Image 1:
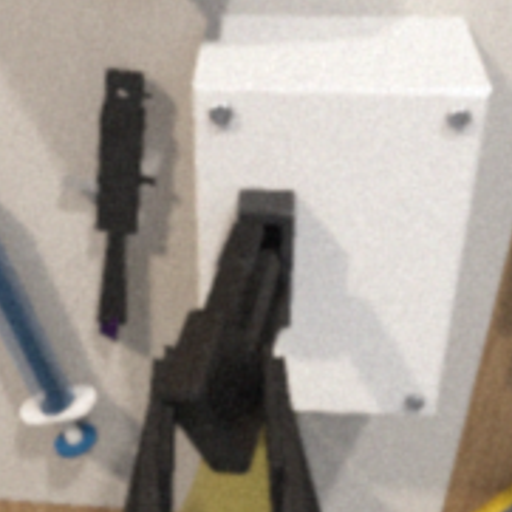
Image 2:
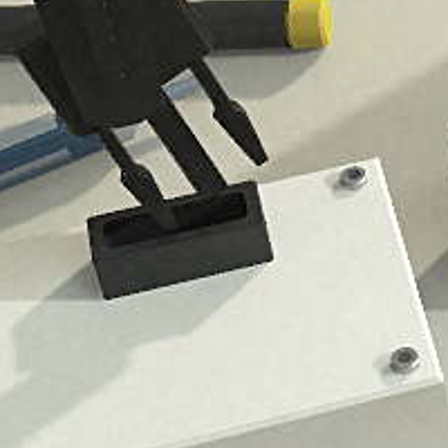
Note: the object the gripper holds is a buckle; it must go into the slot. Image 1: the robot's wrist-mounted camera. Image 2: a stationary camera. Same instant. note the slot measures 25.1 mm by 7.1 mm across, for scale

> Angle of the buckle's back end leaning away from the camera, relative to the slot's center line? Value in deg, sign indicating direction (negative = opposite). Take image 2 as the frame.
14

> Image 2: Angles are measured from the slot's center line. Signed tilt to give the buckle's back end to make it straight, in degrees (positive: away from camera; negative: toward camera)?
-14°

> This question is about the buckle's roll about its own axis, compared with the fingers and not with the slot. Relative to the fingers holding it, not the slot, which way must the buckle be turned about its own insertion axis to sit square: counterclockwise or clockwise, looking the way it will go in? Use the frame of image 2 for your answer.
Clockwise

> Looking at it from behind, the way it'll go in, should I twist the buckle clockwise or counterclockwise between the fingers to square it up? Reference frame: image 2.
clockwise

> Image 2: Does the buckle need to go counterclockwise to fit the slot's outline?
No

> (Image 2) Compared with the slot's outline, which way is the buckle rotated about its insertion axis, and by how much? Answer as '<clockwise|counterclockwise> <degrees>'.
counterclockwise 17

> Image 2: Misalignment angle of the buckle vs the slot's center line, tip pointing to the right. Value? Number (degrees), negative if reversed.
17
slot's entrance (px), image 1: (264, 273)
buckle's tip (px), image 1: (263, 257)
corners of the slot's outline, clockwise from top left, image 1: (248, 222), (282, 223), (279, 320), (247, 319)
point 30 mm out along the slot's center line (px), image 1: (260, 364)
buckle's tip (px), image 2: (212, 189)
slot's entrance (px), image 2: (175, 219)
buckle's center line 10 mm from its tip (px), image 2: (183, 146)
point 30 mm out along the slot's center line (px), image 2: (140, 93)
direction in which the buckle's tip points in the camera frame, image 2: [0.38, 0.75, 0.54]
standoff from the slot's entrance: 5.0 mm
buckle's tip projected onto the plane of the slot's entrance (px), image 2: (218, 209)
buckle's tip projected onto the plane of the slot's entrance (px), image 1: (264, 243)
